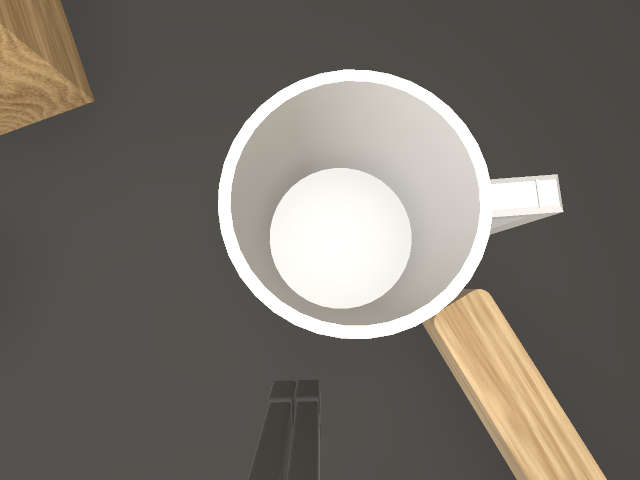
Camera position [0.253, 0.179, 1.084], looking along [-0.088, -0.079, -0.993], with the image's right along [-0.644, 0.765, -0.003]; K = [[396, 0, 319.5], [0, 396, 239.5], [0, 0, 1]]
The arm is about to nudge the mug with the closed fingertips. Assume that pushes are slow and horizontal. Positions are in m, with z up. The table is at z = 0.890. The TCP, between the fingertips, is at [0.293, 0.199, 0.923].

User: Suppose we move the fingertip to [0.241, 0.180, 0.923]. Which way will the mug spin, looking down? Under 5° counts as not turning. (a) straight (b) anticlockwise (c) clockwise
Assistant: a

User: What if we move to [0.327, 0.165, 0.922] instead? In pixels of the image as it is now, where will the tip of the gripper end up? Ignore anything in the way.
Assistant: [173, 408]
